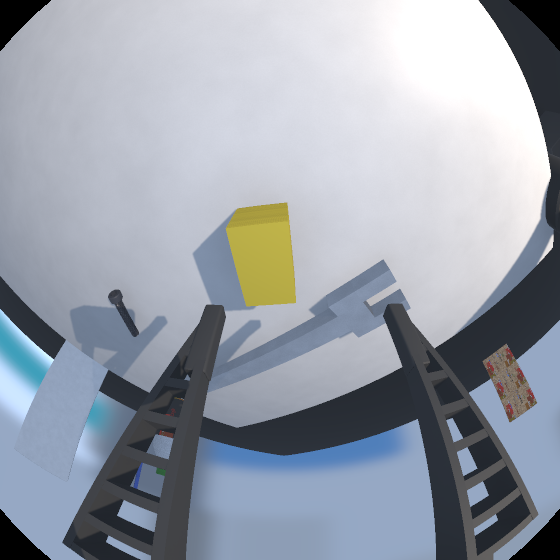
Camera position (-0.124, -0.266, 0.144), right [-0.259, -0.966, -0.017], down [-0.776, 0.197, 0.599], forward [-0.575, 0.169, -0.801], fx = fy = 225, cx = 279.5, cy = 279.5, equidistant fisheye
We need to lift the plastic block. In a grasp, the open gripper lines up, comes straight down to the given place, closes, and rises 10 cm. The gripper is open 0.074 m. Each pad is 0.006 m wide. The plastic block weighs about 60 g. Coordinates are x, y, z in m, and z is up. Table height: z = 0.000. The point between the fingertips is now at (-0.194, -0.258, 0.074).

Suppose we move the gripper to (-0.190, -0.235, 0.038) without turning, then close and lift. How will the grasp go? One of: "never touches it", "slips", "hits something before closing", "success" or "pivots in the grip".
never touches it

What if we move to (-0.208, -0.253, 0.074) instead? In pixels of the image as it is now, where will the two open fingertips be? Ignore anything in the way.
(228, 332) and (373, 330)

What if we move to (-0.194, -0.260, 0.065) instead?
(231, 298) and (382, 297)
